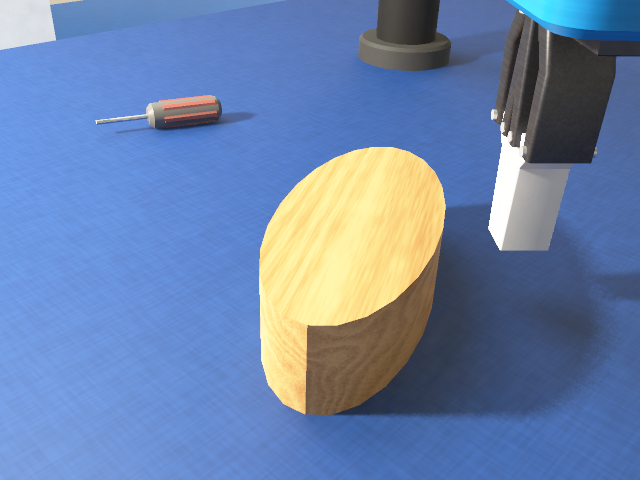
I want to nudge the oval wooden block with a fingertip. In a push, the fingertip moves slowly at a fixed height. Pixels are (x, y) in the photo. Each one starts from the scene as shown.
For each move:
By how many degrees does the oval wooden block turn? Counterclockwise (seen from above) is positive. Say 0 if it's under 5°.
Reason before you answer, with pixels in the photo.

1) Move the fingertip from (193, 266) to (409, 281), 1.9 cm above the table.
Center of mass: (356, 256)
Looking along the push, its line passes 1.5 cm right of the center of mass.
Pushing on the right turns it counterclockwise.
Answer: 38

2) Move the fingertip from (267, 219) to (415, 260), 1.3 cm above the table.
Center of mass: (356, 256)
Looking along the push, its line passes 2.2 cm left of the center of mass.
Pushing on the left turns it clockwise.
Answer: -41

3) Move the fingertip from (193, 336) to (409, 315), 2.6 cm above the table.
Center of mass: (356, 256)
Looking along the push, its line passes 5.2 cm right of the center of mass.
Pushing on the right turns it counterclockwise.
Answer: 35

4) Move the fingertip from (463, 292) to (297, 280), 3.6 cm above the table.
Center of mass: (356, 256)
Looking along the push, its line passes 4.5 cm left of the center of mass.
Pushing on the left turns it clockwise.
Answer: -36

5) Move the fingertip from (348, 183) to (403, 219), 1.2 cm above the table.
Center of mass: (356, 256)
Looking along the push, its line passes 5.0 cm left of the center of mass.
Pushing on the left turns it clockwise.
Answer: -22
